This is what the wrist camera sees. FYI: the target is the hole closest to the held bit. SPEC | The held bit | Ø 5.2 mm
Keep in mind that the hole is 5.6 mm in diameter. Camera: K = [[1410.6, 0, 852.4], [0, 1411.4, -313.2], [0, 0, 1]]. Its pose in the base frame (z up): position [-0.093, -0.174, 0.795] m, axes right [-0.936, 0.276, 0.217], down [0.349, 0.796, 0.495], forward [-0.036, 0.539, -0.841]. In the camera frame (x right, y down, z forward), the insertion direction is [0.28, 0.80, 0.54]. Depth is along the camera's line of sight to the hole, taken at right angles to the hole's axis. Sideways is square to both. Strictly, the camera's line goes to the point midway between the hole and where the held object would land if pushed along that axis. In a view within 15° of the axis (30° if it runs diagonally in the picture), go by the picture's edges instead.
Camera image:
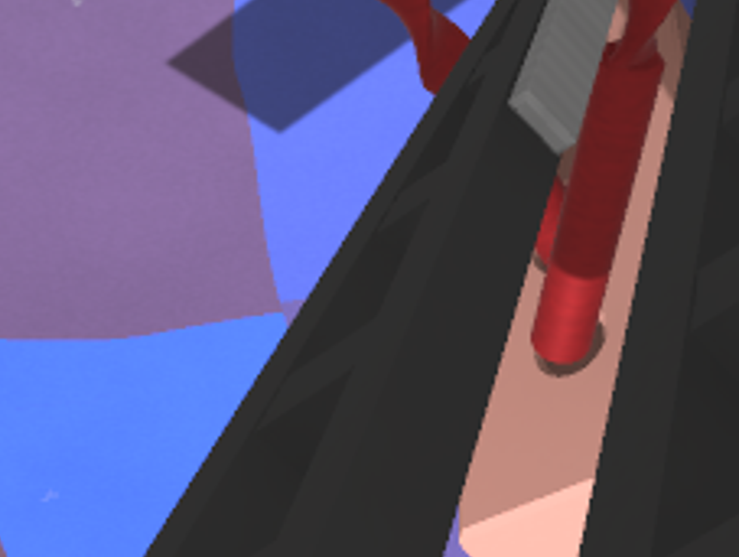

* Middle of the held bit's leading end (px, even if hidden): [560, 343]
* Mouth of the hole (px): [570, 339]
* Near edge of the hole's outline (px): [585, 360]
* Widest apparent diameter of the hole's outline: 71 px
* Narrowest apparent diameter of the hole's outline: 50 px
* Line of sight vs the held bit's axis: 45°
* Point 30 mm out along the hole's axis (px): [416, 119]
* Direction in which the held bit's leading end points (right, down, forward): [-0.26, 0.91, 0.31]
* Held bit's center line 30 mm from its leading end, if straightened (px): [400, 118]
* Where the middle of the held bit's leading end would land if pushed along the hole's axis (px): [570, 357]
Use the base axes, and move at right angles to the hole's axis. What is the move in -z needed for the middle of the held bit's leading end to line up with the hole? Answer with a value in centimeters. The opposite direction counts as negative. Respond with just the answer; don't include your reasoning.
0.2
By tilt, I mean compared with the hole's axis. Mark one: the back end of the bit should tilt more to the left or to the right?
left
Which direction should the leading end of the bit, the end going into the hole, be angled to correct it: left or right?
right
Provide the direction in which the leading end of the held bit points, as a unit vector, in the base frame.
[0.55, 0.82, 0.14]
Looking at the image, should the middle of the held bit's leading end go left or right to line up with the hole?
Right
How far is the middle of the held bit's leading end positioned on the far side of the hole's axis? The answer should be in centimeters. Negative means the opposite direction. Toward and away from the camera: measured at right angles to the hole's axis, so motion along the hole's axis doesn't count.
-0.1
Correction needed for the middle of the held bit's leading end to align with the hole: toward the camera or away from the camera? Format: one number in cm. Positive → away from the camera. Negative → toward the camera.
0.1
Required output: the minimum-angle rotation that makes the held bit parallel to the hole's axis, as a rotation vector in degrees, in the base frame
[-8, 0, 34]
